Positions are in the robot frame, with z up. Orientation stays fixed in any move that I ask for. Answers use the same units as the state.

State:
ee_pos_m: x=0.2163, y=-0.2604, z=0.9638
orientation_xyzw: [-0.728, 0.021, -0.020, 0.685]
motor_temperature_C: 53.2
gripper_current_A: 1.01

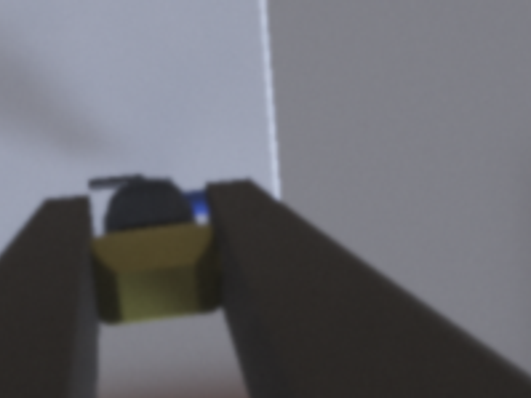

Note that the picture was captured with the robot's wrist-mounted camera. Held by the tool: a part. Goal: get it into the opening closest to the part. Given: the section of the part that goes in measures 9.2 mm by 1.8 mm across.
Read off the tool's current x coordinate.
0.2163
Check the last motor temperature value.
53.2 C
